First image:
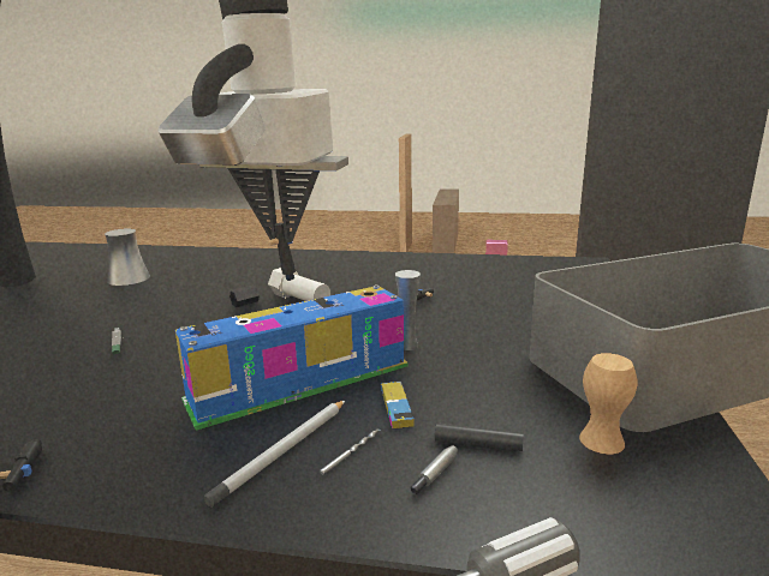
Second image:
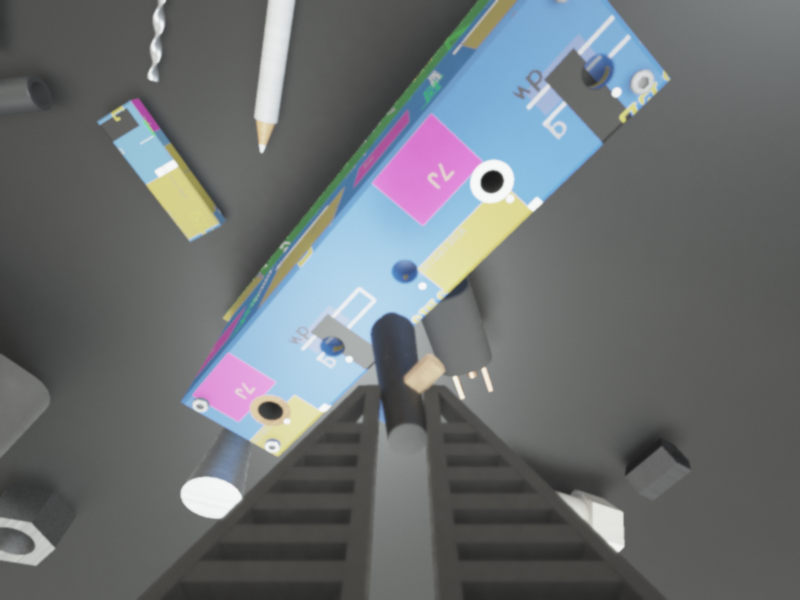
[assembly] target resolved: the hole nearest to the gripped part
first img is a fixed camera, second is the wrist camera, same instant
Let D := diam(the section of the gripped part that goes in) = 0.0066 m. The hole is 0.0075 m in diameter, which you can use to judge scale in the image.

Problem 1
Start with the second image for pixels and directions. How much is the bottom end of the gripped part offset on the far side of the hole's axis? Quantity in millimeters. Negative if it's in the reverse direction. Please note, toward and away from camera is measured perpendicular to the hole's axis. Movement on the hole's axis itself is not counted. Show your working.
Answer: The second image: tip at (391,323), hole at (404,271)
The first image: tip at (290,278), hole at (288,311)
Let g be the gap along the axis, d the offset away from the second image's camera, and s the offset to the right in the second image
s ≈ -3.5 mm
In the second image it looks 12.5 mm out along the axis: 0.44 g + 0.9 d + 0.03 s = 12.5
In the first image it looks 24.4 mm out along the axis: 0.93 g + 0.32 d + 0.19 s = 24.4
Solving: g = 26.6 mm, d = 1.0 mm
Final answer: 1.0

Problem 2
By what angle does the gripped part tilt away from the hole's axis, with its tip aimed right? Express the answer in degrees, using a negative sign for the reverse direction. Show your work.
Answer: Tip at (391,323)
30 mm back along its center line: (401,393)
If it were straight, that would be at (388,407)
The difference has a component of 12.4 px right
At about 5.3 px/mm, that's 12.4 / 5.3 = 2.3 mm
Its tail end leans asin(2.3 / 30) = 4° that way, so its tip points left
Final answer: -4

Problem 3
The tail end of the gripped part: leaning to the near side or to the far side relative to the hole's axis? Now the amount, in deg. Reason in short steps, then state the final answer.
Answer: If it were straight, the gripped part would be seen about 32° from end-on
It's seen about 26° from end-on
Its tail end leans 32 - 26 = 6° to the near side, so its tip points to the far side
Final answer: Near side, 6°
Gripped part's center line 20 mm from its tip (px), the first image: (285,254)
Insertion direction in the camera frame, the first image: [0.02, 0.94, 0.33]
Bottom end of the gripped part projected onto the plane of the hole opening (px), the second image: (392,275)
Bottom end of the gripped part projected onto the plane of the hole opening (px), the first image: (293,311)

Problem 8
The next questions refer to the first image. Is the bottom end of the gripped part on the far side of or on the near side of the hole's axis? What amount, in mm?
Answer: Near side, 0.8 mm
